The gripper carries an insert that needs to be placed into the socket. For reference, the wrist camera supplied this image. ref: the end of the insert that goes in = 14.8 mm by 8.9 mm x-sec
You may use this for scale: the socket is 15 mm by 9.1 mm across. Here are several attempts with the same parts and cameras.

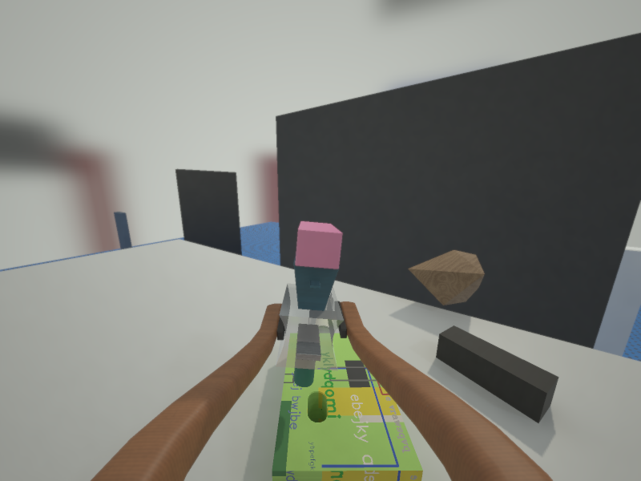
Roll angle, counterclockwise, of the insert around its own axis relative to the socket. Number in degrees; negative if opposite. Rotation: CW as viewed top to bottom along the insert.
1

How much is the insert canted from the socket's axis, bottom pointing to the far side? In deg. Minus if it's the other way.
-5
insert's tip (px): [303, 375]
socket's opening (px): [317, 405]
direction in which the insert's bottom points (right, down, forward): [-0.09, 0.99, 0.14]

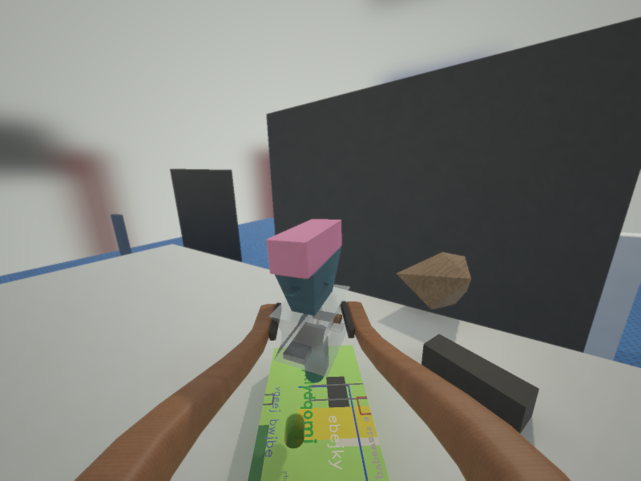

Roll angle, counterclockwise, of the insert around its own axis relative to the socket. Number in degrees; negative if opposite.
-24

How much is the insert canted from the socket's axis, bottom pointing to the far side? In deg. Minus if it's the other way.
0
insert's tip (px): [317, 370]
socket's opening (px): [294, 429]
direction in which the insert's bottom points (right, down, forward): [0.05, 0.97, 0.25]

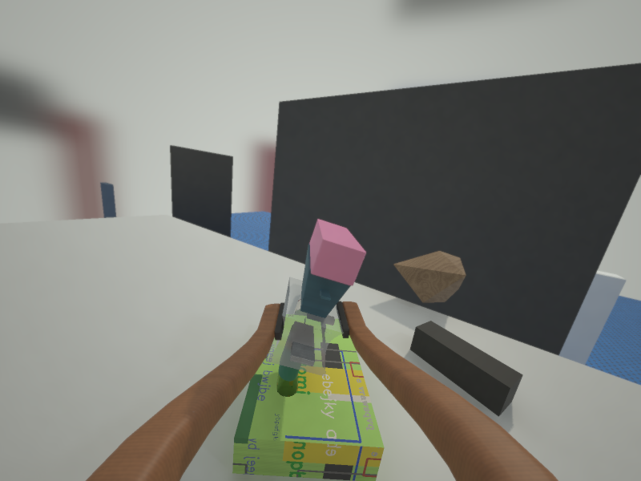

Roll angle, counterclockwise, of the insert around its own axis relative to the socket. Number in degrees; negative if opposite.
0

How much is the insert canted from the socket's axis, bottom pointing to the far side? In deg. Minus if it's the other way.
0
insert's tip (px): [288, 368]
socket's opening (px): [287, 381]
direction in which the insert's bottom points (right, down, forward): [-0.31, 0.92, 0.23]

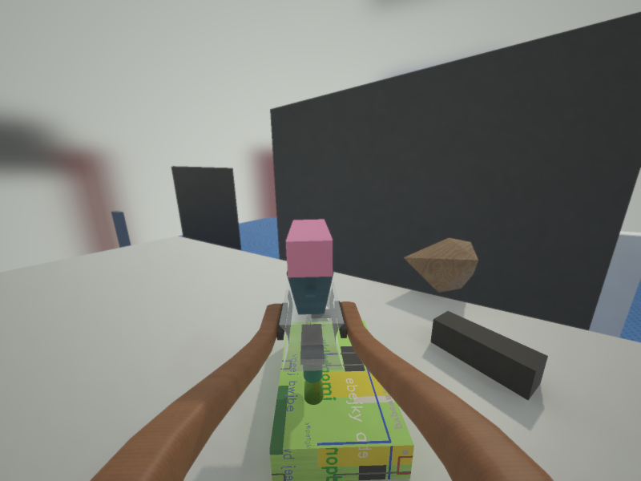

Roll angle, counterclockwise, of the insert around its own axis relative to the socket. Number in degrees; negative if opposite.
0

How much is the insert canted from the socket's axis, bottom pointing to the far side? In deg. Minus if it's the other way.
0
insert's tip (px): [312, 370]
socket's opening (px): [313, 389]
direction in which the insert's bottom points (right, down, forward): [0.02, 0.97, 0.25]

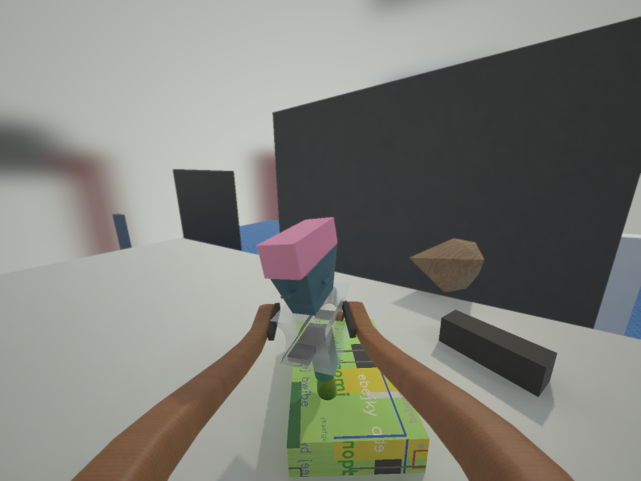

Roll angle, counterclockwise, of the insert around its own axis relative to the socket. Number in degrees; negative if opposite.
-25

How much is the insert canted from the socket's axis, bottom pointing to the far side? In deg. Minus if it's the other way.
1
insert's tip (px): [327, 369]
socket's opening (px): [326, 385]
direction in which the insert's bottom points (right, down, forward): [0.17, 0.96, 0.24]

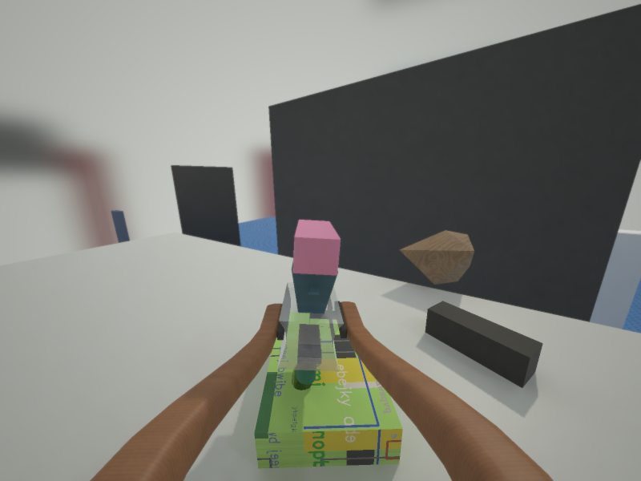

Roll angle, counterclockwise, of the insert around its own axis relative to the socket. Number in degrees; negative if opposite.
0

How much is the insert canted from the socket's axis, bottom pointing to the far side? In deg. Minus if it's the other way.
-1
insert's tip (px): [306, 371]
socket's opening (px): [302, 375]
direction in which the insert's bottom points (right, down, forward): [-0.06, 0.97, 0.22]

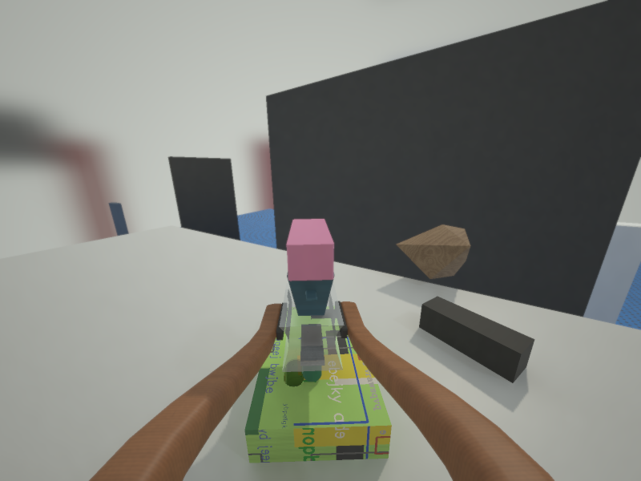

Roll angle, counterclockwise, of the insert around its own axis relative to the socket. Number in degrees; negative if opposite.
0

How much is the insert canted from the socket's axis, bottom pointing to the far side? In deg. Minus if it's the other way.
0
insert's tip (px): [312, 368]
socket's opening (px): [294, 371]
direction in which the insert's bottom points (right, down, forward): [0.02, 0.96, 0.28]

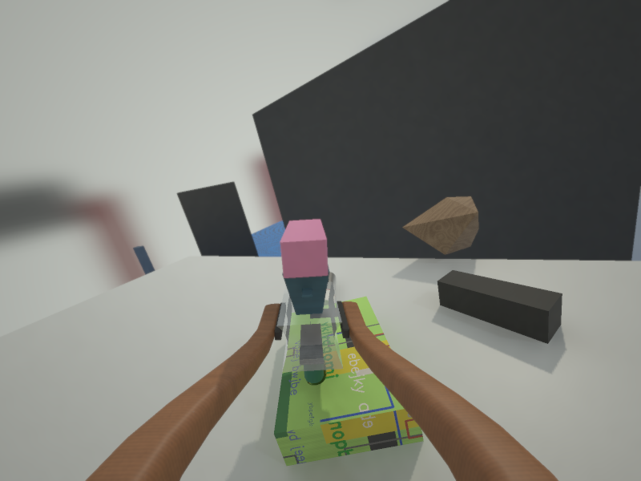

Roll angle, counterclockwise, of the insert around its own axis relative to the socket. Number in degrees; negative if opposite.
1
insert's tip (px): [313, 370]
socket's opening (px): [316, 370]
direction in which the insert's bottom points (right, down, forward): [0.06, 0.97, 0.25]
